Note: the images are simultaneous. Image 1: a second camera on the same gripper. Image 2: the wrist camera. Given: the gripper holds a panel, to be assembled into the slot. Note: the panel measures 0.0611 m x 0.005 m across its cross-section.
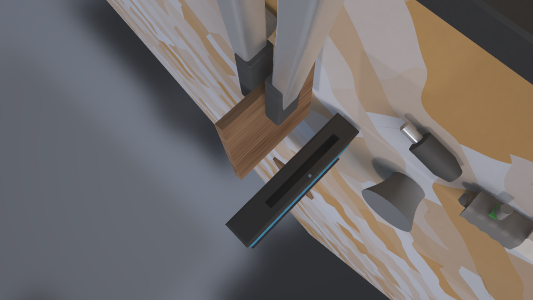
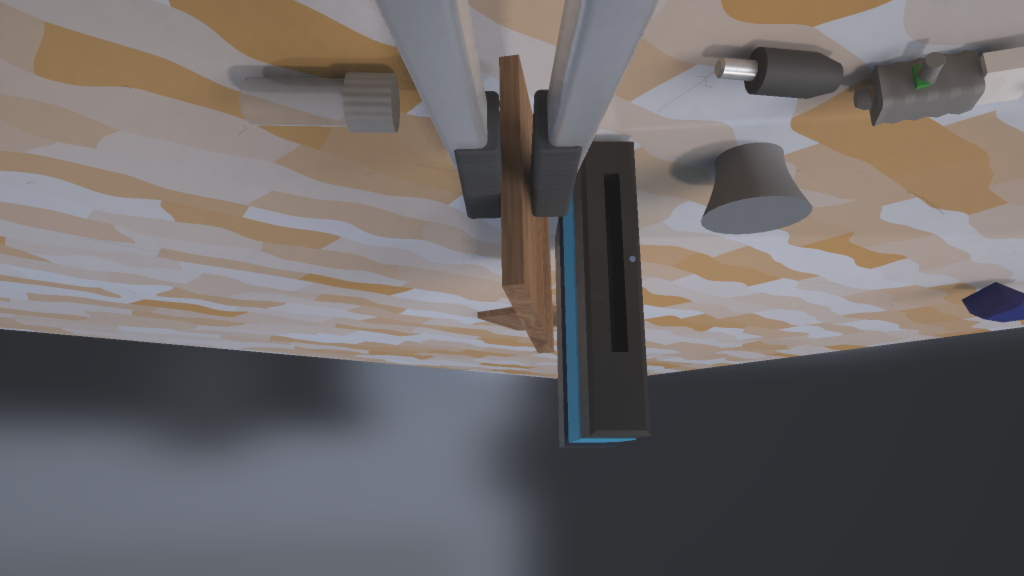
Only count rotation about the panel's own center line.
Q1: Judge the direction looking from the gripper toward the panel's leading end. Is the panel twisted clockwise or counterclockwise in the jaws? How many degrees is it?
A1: 0 degrees
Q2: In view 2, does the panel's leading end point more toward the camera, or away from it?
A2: away
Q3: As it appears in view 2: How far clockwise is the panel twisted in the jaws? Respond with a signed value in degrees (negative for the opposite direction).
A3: 0
